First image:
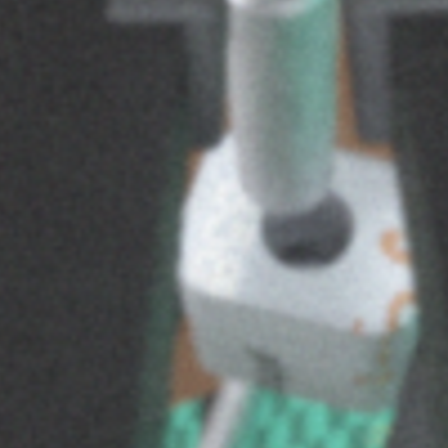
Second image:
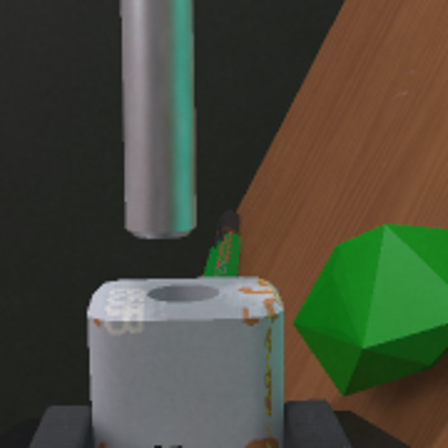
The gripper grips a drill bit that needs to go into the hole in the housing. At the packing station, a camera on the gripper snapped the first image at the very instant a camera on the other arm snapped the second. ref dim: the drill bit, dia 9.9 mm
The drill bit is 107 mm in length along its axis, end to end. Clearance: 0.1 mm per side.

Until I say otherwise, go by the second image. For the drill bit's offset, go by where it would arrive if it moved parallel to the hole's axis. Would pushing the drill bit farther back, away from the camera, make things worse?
Yes

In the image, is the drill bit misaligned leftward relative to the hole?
Yes
